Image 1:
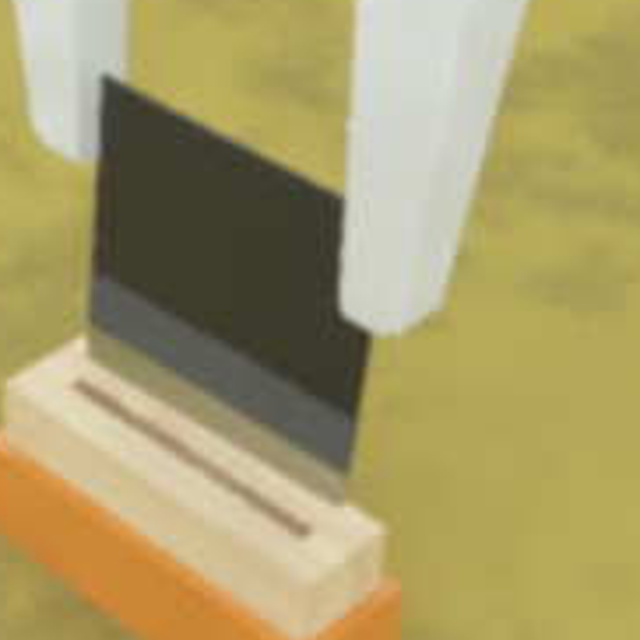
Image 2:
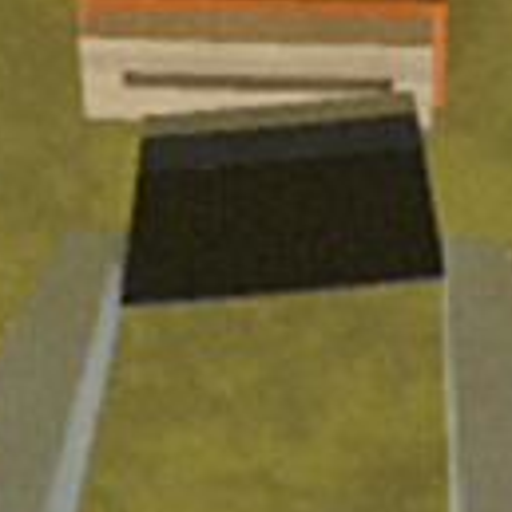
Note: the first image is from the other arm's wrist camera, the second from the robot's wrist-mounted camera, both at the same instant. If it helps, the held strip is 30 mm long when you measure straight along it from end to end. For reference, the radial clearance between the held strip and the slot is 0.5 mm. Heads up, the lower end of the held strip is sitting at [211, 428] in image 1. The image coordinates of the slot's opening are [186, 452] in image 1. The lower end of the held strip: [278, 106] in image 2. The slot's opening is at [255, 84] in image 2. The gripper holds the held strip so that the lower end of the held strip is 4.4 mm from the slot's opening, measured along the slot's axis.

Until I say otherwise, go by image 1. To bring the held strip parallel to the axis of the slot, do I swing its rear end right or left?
Left
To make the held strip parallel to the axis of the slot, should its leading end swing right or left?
Right
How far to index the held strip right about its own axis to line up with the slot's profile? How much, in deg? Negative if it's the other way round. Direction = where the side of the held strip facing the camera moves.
-6
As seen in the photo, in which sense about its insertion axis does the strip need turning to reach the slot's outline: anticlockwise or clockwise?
clockwise
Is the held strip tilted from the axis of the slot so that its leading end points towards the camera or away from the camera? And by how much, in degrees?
Away, 3°
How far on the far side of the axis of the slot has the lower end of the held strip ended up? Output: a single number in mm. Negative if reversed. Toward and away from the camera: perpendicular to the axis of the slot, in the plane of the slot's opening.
-2
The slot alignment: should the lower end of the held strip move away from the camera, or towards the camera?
Away
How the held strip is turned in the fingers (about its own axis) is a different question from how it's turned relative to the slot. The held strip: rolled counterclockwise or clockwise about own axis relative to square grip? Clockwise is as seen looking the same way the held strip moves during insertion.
Counterclockwise
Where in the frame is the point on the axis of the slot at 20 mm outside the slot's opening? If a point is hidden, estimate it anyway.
[191, 266]
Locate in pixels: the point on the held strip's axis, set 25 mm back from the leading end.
[235, 193]
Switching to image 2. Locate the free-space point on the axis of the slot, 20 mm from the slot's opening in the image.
[238, 196]
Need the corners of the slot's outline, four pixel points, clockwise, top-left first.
[119, 72], [392, 80], [392, 94], [120, 86]
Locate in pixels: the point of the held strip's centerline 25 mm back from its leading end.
[281, 260]
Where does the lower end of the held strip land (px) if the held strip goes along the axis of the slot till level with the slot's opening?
[281, 84]
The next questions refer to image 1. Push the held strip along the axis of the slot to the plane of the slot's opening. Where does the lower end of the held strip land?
[209, 467]
